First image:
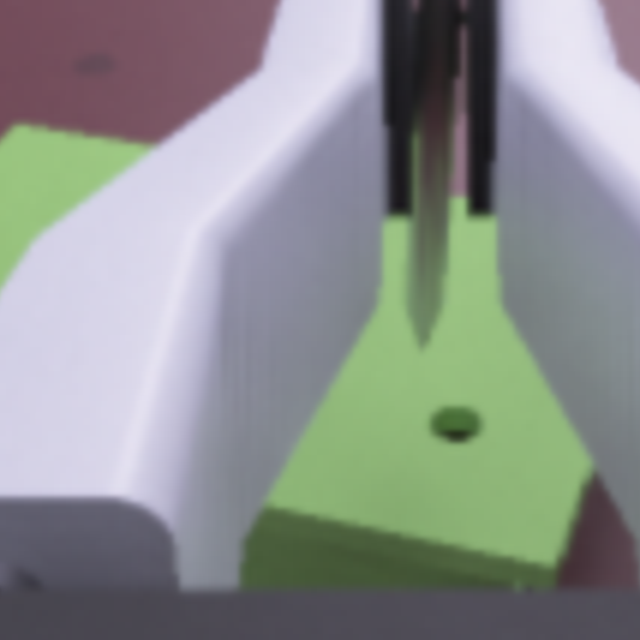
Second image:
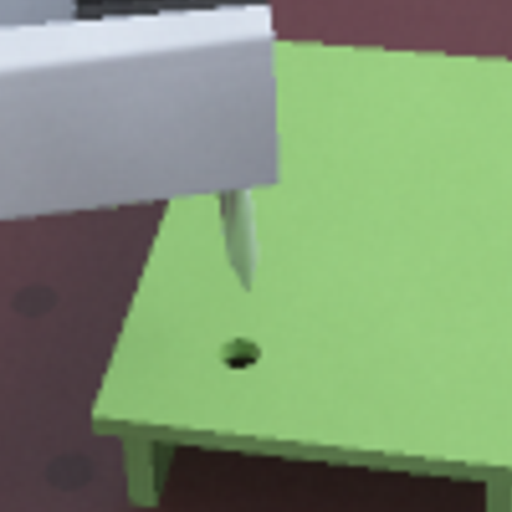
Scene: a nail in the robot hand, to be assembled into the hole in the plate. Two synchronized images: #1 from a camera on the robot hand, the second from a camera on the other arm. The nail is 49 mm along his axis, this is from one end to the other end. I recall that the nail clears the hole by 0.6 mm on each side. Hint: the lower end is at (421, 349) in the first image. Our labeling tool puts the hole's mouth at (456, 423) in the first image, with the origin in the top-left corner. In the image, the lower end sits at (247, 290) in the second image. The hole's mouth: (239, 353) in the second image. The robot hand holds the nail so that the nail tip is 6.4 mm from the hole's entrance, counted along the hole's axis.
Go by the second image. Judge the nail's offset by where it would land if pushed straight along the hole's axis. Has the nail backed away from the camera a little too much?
Yes
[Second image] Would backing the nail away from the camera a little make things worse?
Yes
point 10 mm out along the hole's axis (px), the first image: (456, 324)
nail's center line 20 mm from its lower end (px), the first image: (432, 146)
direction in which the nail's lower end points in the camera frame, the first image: [-0.05, 0.88, 0.47]
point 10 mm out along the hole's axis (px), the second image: (234, 284)
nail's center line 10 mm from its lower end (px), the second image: (238, 222)
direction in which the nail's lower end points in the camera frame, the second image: [0.09, 0.80, 0.60]
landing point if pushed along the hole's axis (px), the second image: (250, 334)
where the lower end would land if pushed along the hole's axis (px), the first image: (422, 412)
